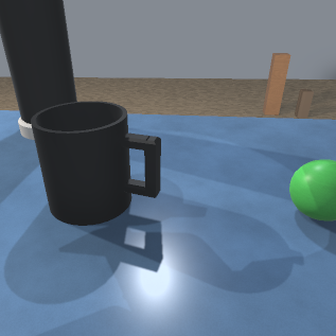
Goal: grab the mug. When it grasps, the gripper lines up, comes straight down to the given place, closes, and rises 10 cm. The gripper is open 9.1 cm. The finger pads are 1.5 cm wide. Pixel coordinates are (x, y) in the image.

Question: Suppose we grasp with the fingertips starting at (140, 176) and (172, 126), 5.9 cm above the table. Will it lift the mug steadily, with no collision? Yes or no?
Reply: Yes
